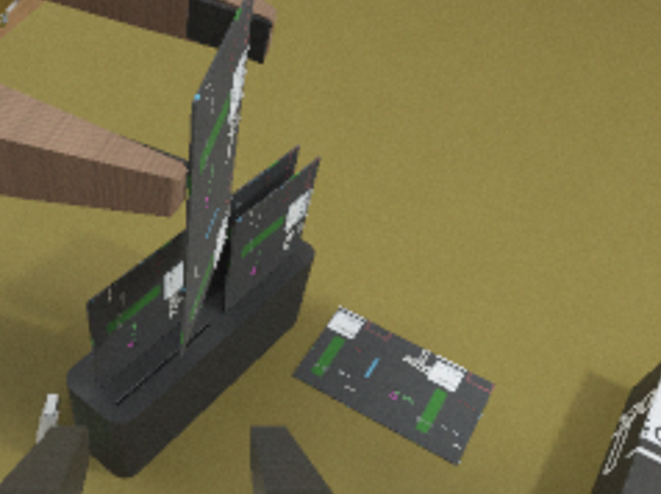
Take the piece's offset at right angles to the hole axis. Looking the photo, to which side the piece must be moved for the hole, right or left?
Left
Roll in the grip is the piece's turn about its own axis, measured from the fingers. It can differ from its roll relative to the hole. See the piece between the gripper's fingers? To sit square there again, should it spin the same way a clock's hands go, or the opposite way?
It should spin the same way as a clock's hands, by 6.3°.
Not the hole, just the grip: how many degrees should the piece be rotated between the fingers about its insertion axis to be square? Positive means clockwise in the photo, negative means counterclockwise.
6.3°
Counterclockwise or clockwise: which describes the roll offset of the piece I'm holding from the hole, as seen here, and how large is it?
Counterclockwise, 25.9°.
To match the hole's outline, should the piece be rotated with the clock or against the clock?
with
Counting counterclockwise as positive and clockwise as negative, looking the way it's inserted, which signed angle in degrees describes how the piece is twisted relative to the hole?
25.9°
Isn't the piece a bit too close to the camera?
Yes
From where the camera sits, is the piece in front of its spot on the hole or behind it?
in front
